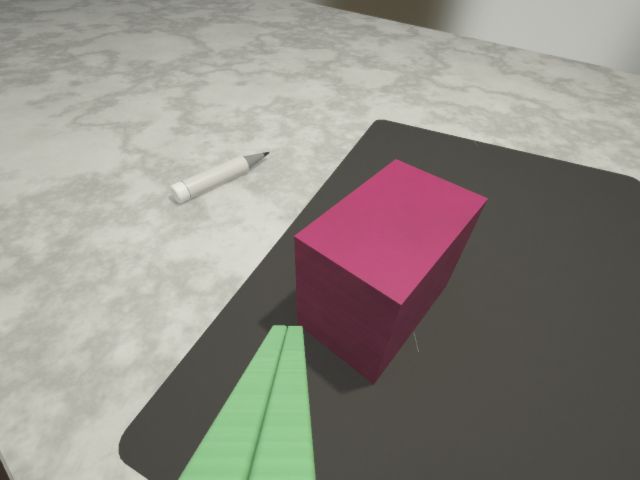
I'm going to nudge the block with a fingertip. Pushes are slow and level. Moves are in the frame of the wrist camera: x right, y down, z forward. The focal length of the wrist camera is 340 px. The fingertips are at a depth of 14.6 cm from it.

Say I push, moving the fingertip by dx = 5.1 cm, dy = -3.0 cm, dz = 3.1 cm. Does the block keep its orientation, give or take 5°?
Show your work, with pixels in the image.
The push goes from [287, 340] to [391, 265].
In the image, it goes mostly right.
The center of mass is at [385, 266]. Projected to the push's height, it's at [392, 236].
The push's line passes below the center of mass.
Pushing right, below the center of mass, turns it counterclockwise.
Answer: No

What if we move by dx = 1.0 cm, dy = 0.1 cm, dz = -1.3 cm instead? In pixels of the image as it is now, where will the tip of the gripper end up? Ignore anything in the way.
[309, 352]

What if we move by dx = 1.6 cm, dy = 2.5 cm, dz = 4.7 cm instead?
[323, 360]
